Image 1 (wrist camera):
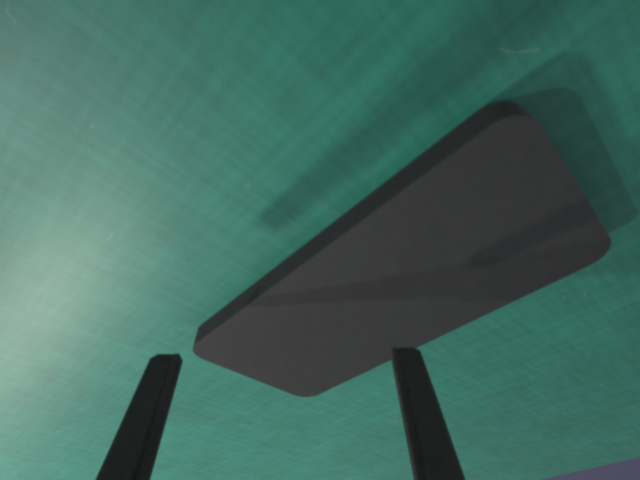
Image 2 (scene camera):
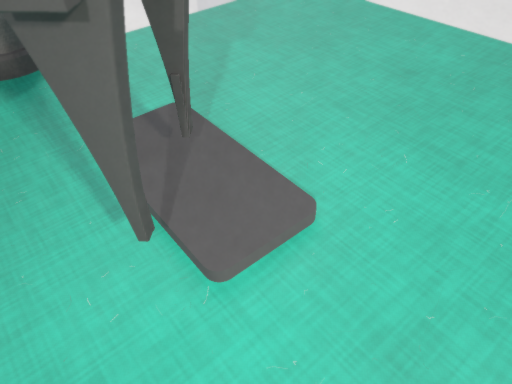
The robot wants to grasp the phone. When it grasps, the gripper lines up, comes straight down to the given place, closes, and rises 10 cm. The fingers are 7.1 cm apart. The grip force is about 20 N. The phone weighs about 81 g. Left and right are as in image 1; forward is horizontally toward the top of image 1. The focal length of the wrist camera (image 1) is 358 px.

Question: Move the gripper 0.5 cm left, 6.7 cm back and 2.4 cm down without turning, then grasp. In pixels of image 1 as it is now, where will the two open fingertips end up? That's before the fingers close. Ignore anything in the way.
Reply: [218, 382] and [356, 378]

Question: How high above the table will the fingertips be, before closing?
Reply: 0.5 cm

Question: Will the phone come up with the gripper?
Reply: No.

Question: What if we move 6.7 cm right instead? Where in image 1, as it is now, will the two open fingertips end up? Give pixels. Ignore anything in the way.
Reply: [379, 351] and [584, 345]

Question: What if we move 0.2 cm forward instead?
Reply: [180, 353] and [391, 347]
